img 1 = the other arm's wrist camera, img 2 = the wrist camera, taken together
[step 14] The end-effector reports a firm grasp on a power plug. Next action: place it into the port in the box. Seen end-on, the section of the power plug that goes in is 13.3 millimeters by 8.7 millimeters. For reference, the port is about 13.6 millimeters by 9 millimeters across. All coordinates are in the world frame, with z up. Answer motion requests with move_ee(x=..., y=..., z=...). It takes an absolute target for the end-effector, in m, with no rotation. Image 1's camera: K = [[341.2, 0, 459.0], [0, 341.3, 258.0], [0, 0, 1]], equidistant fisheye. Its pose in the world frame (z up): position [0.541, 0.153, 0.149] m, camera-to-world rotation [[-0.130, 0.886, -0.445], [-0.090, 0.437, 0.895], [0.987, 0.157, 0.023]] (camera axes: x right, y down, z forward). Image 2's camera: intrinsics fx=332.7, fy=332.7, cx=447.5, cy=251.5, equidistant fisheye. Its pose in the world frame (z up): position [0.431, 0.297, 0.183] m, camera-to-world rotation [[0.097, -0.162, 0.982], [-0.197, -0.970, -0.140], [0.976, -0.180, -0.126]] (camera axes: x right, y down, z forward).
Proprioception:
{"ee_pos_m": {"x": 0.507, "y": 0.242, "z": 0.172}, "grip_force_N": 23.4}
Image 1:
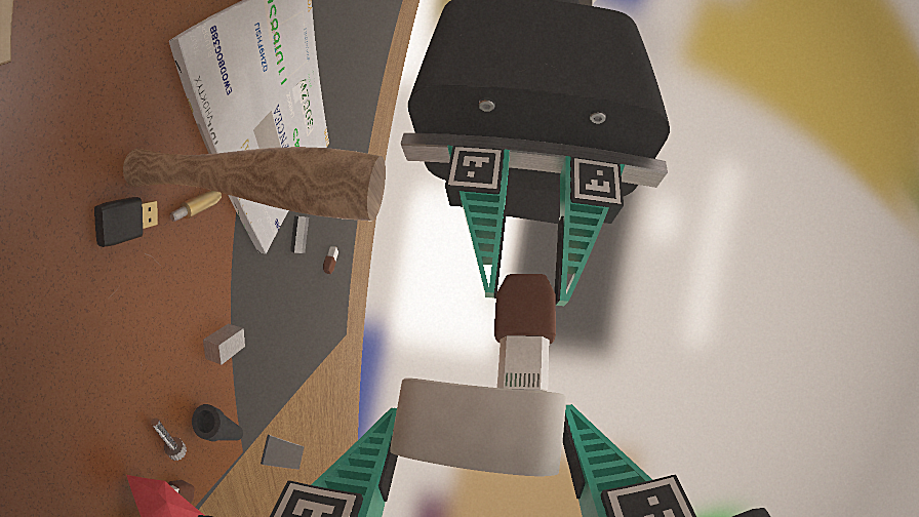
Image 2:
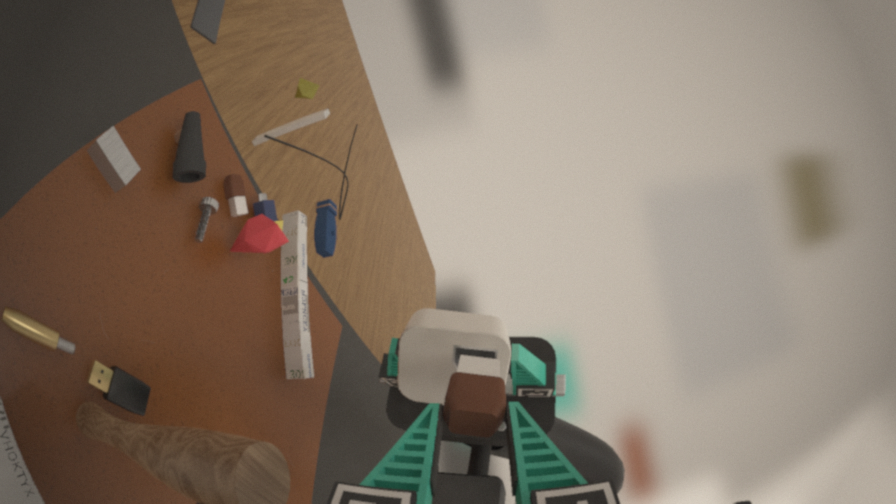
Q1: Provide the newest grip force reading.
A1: 23.4 N
